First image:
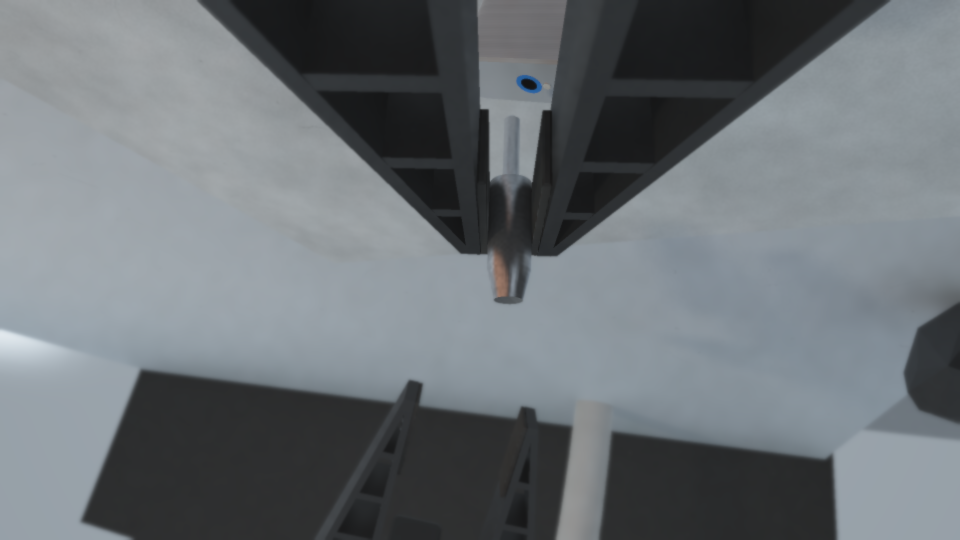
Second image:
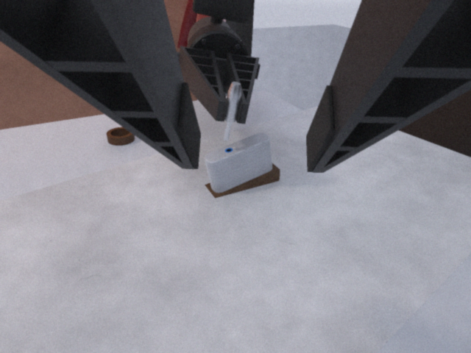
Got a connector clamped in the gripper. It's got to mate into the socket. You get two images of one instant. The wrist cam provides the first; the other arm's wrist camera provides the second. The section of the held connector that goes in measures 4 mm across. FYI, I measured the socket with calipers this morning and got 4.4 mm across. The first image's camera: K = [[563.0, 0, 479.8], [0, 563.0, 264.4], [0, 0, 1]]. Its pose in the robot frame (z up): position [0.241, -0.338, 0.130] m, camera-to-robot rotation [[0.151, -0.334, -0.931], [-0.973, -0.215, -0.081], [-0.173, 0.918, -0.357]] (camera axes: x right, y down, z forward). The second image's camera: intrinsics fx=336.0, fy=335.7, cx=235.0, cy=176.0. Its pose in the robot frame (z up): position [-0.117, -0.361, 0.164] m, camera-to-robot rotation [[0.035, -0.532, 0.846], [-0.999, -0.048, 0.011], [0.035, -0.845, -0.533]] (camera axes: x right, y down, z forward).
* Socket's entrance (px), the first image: (529, 84)
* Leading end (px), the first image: (512, 118)
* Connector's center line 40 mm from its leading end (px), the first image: (508, 272)
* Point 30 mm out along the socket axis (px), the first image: (487, 186)
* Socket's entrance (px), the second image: (228, 150)
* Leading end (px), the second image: (225, 140)
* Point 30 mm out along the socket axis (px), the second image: (222, 117)
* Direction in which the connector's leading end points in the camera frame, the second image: [-0.17, 0.82, 0.54]
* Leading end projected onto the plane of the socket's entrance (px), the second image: (227, 150)
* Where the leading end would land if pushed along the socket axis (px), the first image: (525, 84)
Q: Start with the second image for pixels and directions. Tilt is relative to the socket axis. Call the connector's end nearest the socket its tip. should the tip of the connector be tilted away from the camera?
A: yes
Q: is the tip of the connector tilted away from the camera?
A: no
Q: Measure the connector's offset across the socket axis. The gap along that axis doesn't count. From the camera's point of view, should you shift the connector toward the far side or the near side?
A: The far side
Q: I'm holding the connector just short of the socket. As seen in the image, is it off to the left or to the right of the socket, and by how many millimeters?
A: To the left, 0.8 mm
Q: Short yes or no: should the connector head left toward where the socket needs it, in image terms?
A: No
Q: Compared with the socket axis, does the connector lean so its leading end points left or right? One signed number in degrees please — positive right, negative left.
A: -18
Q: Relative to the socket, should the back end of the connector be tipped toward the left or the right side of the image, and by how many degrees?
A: Toward the left side, 18 degrees
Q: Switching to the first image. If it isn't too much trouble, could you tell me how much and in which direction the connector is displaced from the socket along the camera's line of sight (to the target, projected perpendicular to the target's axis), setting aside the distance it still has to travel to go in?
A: 0.8 mm away from the camera
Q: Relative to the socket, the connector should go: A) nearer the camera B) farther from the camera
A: A
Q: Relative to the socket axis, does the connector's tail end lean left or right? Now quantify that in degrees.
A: Right, 18°
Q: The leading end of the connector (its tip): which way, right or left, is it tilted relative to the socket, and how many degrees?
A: Left, 18°
